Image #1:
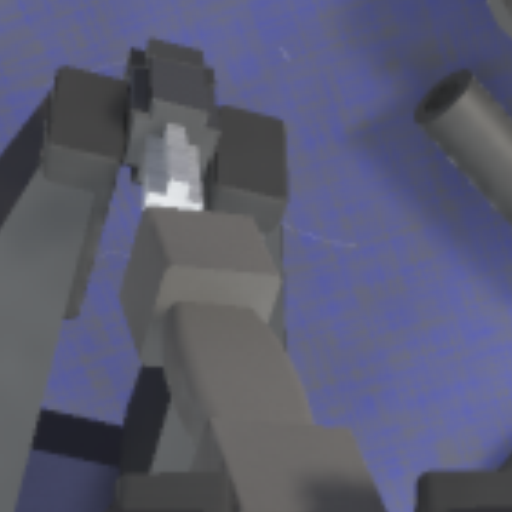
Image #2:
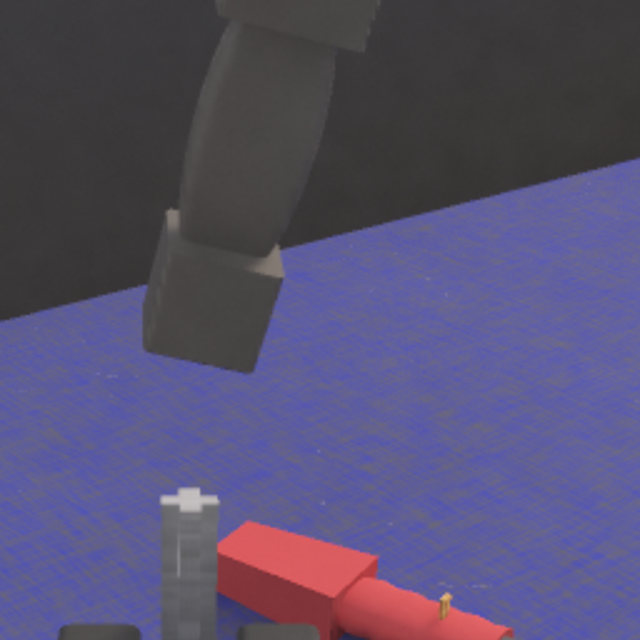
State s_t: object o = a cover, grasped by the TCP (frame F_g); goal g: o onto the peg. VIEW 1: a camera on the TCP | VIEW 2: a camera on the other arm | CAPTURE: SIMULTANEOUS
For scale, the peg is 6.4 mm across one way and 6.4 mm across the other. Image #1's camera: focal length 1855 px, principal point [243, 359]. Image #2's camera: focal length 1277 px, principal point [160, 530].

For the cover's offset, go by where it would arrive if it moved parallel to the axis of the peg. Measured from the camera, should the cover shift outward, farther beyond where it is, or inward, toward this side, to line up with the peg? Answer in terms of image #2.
Inward

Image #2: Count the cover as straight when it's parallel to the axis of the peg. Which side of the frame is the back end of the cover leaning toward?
Right

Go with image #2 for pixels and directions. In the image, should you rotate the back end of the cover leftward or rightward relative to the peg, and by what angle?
Leftward, 14°

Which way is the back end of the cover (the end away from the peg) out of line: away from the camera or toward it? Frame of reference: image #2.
Toward it

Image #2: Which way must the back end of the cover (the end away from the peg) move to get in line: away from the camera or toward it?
Away from the camera

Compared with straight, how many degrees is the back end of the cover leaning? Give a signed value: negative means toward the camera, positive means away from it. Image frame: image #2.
-9°
